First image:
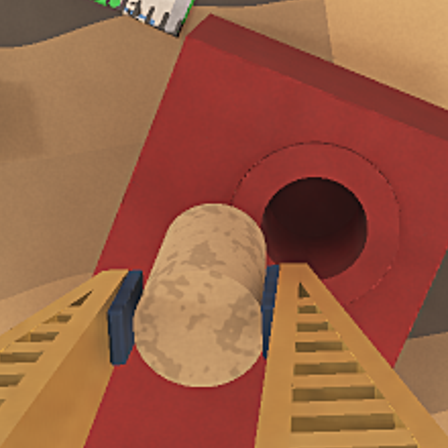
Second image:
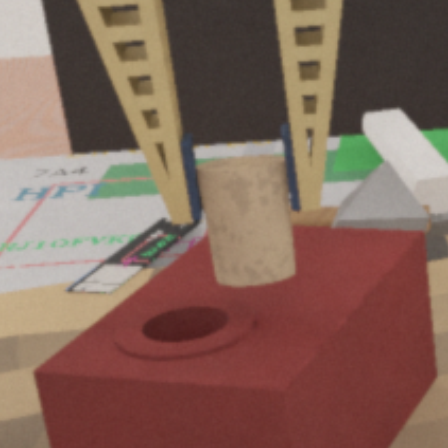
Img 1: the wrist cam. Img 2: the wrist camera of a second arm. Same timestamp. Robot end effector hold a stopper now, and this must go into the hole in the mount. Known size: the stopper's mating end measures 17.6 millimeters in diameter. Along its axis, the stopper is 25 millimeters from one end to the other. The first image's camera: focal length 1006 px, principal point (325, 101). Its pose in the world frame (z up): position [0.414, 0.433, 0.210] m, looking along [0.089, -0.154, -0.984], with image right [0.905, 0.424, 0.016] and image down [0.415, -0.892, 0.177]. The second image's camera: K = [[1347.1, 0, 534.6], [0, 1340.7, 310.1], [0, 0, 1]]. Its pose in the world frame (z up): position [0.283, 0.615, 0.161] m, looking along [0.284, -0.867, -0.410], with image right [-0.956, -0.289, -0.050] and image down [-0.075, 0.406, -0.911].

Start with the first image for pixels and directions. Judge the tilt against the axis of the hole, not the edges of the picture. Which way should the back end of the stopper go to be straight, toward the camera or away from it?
Toward the camera, by 8°.

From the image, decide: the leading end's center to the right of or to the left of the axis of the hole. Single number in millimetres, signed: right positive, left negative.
-16.0

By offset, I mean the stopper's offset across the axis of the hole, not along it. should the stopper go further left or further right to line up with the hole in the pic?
further right

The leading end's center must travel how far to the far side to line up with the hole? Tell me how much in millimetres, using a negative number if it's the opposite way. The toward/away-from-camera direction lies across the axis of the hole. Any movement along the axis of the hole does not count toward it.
-2.9

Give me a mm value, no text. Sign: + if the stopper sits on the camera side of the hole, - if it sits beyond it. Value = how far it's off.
-2.9
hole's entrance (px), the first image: (314, 229)
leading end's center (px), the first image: (214, 250)
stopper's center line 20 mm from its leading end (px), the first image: (202, 313)
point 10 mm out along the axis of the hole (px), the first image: (314, 247)
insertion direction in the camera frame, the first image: [-0.02, -0.18, 0.98]
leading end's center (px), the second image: (256, 275)
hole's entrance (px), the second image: (185, 323)
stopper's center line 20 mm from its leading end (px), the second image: (244, 184)
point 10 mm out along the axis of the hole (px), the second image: (178, 281)
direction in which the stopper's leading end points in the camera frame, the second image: [0.07, 0.96, 0.28]
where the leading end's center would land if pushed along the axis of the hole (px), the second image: (262, 314)
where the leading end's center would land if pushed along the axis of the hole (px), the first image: (219, 232)

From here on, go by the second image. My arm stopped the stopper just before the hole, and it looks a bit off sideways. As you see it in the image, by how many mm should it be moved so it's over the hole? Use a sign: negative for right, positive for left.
+16.2 mm
